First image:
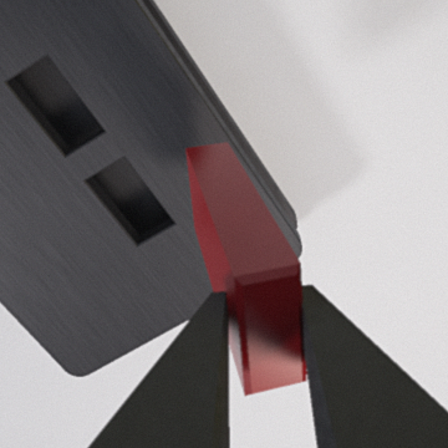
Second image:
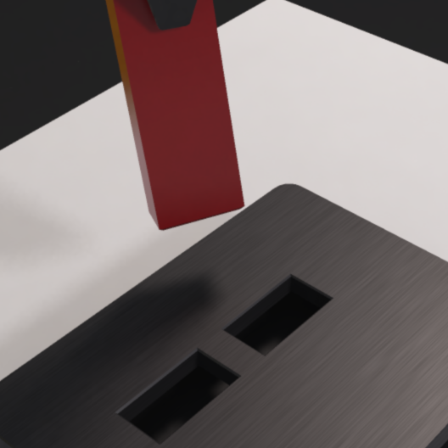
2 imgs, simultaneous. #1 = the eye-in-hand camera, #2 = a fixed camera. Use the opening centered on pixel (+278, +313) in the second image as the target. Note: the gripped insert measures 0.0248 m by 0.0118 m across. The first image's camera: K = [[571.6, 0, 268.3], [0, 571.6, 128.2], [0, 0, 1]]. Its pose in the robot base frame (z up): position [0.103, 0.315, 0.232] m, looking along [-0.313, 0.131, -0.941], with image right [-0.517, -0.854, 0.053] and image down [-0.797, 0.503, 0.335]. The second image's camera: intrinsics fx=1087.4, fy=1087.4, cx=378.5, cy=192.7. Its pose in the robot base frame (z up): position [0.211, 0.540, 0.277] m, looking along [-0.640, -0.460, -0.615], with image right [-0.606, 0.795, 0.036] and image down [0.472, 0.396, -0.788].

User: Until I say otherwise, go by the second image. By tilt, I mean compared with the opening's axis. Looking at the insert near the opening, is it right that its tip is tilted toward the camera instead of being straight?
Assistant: Yes

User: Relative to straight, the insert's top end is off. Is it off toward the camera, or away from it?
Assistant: away

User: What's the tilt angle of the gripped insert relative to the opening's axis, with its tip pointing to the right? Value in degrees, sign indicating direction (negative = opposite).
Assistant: 5

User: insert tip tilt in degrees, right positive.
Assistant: 5

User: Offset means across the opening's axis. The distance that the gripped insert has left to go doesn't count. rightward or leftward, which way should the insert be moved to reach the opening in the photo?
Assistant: rightward
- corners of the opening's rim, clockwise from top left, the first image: (84, 180), (124, 157), (175, 223), (137, 245)
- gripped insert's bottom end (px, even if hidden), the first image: (210, 184)
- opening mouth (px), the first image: (130, 202)
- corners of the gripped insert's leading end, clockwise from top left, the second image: (154, 216), (230, 195), (240, 209), (163, 230)

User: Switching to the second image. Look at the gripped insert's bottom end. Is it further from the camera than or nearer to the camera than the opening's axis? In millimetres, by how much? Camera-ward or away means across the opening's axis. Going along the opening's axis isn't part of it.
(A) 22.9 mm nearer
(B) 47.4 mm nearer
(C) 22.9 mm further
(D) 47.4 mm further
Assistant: C

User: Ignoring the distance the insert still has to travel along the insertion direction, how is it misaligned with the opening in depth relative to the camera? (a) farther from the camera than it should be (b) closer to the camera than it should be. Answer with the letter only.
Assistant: a

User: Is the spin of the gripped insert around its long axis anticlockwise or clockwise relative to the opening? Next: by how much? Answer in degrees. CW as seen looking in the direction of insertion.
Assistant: 28° clockwise
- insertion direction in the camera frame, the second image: [-0.04, 0.79, 0.61]
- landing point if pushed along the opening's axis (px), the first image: (212, 158)
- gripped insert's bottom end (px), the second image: (197, 212)
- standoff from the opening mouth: 19.4 mm
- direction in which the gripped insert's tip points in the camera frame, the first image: [-0.25, -0.28, 0.93]
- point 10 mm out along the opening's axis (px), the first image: (125, 217)
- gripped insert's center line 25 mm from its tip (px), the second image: (183, 133)
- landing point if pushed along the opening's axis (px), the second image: (201, 264)
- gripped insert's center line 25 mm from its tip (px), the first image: (226, 222)
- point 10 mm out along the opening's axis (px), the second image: (277, 287)

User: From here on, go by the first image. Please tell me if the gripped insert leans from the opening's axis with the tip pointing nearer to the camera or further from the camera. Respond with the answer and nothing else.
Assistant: further

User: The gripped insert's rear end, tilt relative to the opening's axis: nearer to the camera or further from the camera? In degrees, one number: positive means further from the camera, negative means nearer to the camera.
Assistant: -6
